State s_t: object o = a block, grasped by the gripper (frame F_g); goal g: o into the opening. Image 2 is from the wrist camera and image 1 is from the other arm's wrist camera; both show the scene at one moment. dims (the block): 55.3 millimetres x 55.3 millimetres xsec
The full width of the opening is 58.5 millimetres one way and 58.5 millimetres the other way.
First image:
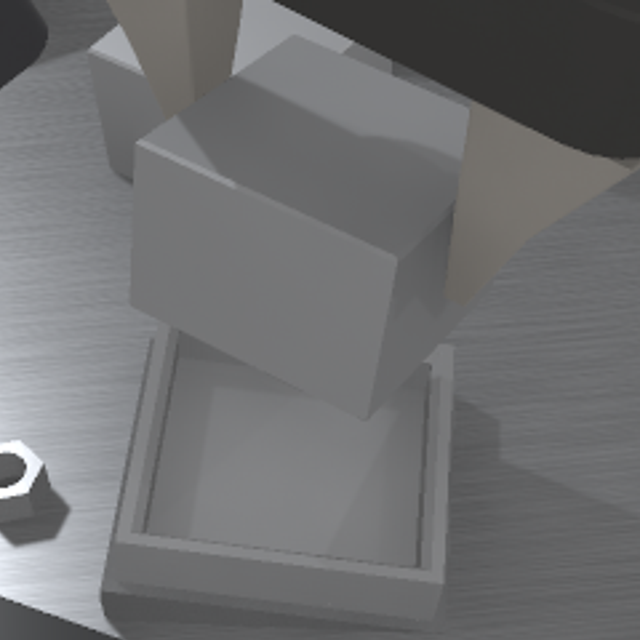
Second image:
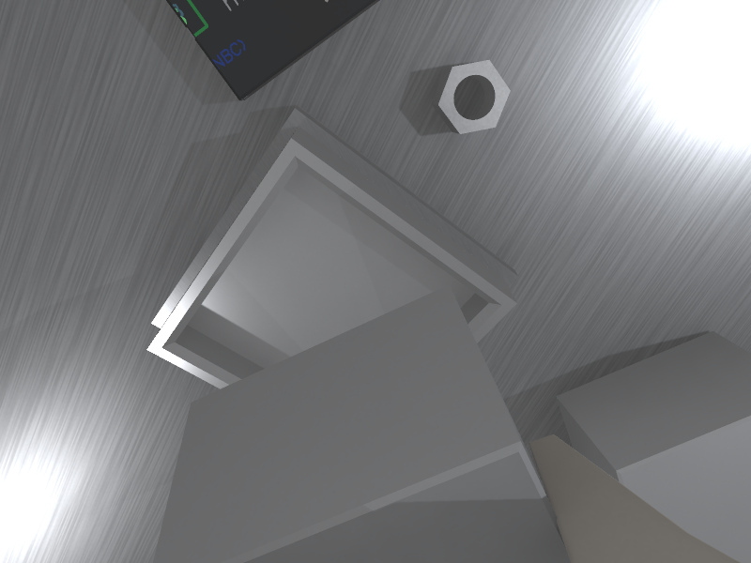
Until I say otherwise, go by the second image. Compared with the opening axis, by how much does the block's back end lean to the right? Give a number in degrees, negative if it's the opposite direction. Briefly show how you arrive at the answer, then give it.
Leading end at (376, 428)
20 mm back along its center line: (389, 510)
If it were straight, that would be at (378, 504)
The difference has a component of 11.6 px to the right
At about 5.38 px/mm, that's 11.6 / 5.38 = 2.2 mm
Its back end leans asin(2.2 / 20) = 6° that way, so its leading end points to the left
Final answer: 6

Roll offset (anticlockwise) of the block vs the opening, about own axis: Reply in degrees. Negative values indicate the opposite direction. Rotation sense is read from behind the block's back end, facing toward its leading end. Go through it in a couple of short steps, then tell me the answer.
Across its leading end, its midline runs from (269, 473) to (489, 379)
Matched to the opening, that would run from (307, 496) to (457, 346)
So it's rolled about 27° clockwise
Final answer: -27

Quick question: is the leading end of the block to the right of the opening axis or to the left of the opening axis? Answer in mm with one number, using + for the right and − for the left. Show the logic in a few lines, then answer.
Leading end at (376, 428), opening at (329, 326)
Gap along the axis ≈ 26.9 mm
Pushed straight in, it lands at (373, 356)
Its miss has a component of 45.1 px to the right
Scale that way ≈ 3.84 px/mm
Offset = 45.1 / 3.84 = 11.7 mm
Final answer: 11.7

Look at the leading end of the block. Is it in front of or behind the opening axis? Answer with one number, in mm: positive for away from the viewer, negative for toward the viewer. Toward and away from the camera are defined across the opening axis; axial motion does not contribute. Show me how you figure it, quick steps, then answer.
The second image: leading end at (376, 428), opening at (329, 326)
The first image: leading end at (316, 299), opening at (295, 437)
Let g be the gap along the axis, d the offset away from the second image's camera, and s the offset to the right in the second image
s ≈ 11.8 mm
In the second image it looks 21.0 mm out along the axis: 0.53 g + 0.84 d - 0.07 s = 21.0
In the first image it looks 0.4 mm across the axis (right is positive): 0.81 d - 0.58 s = 0.4
Solving: g = 27.0 mm, d = 8.9 mm
Final answer: 8.9

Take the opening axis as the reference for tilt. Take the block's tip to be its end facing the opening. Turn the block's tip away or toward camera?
away

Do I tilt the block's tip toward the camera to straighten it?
No.
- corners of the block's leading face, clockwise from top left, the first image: (134, 308), (275, 195), (486, 291), (364, 421)
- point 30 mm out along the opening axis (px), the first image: (308, 340)
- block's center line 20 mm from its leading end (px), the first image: (328, 216)
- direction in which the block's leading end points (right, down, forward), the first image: [-0.14, 0.65, 0.75]
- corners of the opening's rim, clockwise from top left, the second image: (297, 168), (490, 306), (353, 446), (172, 346)
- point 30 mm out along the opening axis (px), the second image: (321, 404)
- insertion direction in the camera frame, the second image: [-0.02, -0.45, 0.89]
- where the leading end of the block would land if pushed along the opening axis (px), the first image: (304, 387)

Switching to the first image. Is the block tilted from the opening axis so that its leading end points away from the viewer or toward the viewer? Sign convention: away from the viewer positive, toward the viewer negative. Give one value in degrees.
-8

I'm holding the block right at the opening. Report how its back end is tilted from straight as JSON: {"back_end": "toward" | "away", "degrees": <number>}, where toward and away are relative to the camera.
{"back_end": "away", "degrees": 8}
